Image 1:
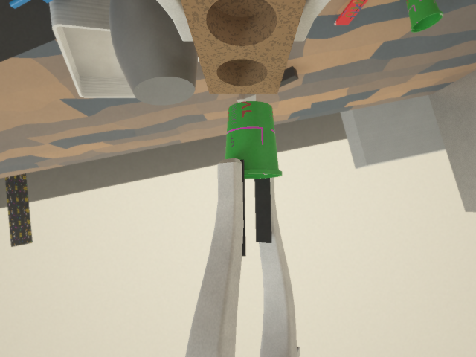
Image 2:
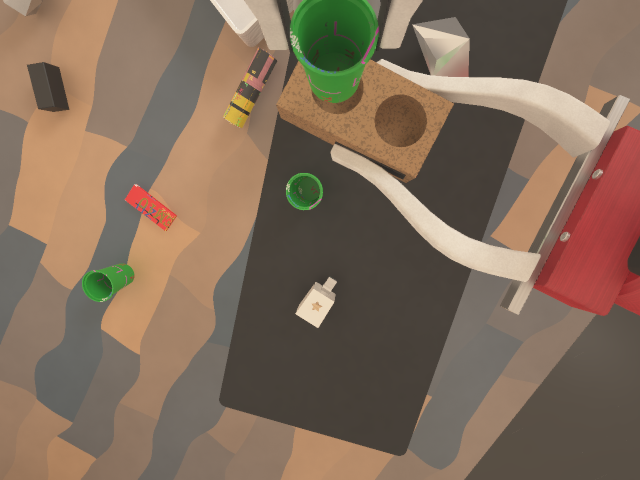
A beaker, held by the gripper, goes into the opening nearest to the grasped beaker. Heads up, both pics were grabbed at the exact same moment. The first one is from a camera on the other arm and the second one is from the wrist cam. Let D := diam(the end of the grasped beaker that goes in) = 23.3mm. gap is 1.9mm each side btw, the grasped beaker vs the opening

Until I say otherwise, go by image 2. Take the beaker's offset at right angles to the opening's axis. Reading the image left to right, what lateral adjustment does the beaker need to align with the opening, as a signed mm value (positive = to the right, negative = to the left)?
+2.0 mm

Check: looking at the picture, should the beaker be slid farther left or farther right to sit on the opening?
Farther right

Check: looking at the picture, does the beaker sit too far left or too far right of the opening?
Too far left

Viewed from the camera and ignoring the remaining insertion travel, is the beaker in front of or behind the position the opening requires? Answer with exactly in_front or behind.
in_front

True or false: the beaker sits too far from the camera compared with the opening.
False

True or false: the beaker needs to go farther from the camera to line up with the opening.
True

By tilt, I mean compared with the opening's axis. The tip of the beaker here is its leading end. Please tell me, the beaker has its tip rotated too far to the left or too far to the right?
Too far to the right.

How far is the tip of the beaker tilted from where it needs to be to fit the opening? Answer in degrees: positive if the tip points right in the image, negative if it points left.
+2°
